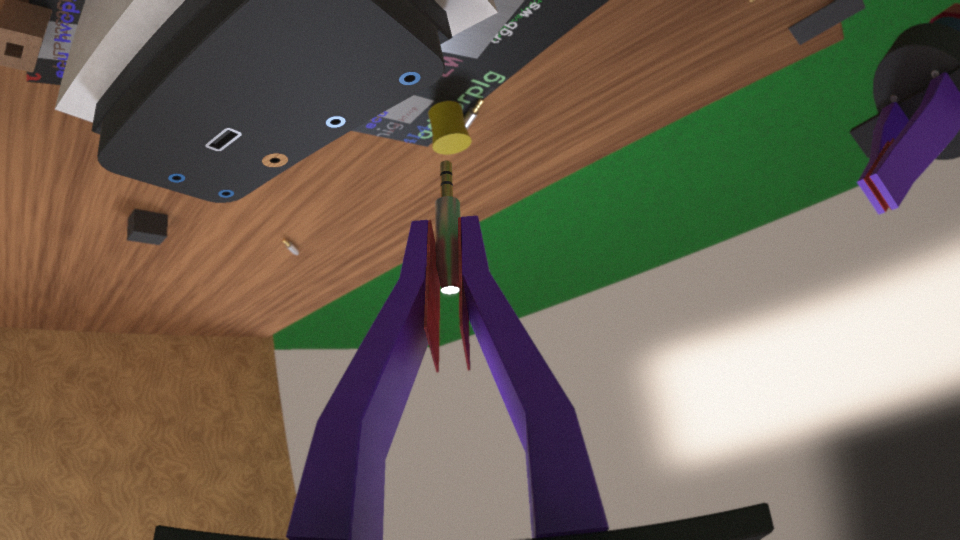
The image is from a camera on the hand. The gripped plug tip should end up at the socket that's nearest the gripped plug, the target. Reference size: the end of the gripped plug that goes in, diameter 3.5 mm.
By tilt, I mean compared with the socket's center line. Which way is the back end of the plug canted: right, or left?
It's canted left.
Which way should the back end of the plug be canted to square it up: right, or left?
It should be canted right.
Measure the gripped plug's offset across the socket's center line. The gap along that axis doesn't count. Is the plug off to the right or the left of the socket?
It's off to the right.
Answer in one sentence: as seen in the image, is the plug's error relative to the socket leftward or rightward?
Its error is rightward.
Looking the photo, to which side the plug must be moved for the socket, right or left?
Left
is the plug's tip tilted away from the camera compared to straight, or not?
yes
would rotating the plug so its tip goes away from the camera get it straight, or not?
no
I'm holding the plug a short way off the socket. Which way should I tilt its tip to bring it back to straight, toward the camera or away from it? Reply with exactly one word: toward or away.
toward
